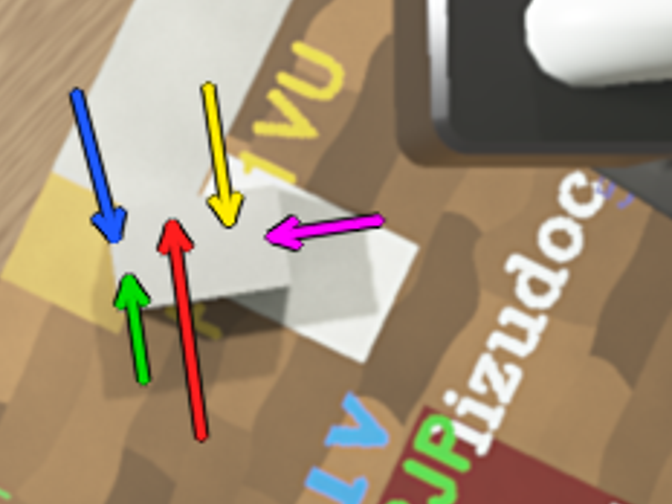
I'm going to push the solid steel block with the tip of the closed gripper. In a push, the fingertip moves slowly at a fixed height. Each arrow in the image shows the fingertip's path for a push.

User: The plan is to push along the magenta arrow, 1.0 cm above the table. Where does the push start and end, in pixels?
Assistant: From (378, 220) to (272, 236)

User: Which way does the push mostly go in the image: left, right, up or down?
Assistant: left

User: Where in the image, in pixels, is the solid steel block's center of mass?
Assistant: (199, 247)

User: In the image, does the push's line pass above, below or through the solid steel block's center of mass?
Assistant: Through it

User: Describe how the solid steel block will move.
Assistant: It slides along with almost no turn.
